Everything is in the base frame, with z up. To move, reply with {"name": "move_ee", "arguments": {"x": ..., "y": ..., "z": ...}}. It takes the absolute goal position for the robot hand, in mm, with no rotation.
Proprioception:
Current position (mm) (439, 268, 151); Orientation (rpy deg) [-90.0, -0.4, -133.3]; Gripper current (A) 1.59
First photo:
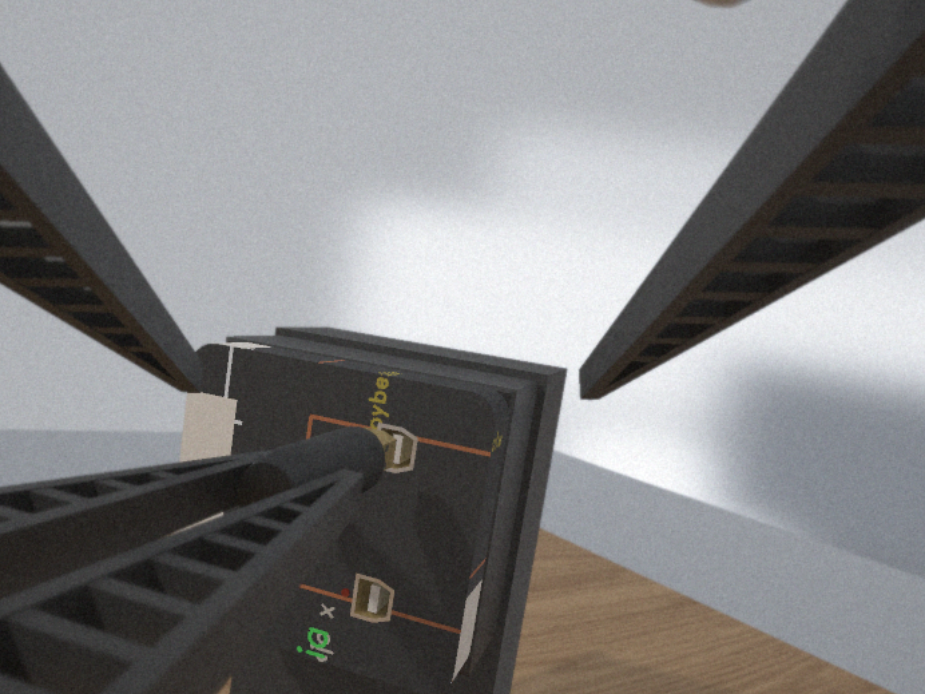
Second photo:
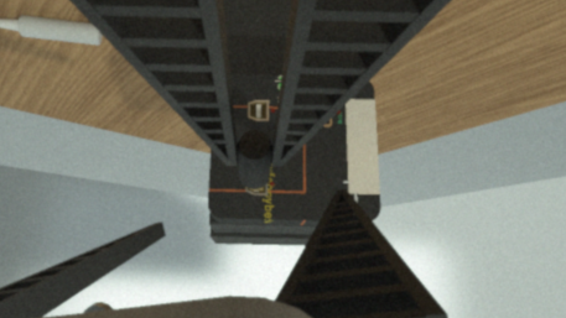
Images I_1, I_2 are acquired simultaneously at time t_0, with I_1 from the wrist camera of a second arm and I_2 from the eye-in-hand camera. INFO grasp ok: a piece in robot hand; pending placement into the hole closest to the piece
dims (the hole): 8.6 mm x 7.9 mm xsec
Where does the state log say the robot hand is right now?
(439, 268, 151)
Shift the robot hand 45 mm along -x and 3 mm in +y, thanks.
{"name": "move_ee", "arguments": {"x": 394, "y": 271, "z": 151}}
